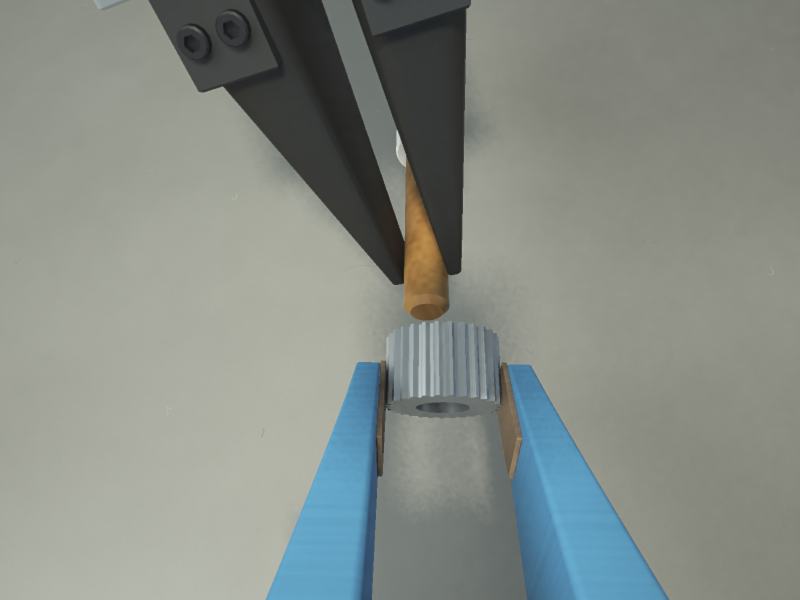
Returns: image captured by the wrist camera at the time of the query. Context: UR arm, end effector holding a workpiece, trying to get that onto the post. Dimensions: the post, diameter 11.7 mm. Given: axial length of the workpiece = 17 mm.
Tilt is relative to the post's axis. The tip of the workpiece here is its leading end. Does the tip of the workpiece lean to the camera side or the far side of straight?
It leans to the camera side, by 10°.

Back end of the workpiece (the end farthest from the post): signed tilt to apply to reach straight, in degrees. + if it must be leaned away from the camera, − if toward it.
-10°

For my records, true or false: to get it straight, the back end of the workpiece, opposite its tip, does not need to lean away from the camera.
True

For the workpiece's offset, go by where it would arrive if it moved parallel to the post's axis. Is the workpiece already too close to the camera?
No

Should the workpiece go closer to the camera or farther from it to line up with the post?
Closer

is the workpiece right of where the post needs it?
yes

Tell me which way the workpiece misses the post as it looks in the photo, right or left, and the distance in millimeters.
Right, 4 millimeters
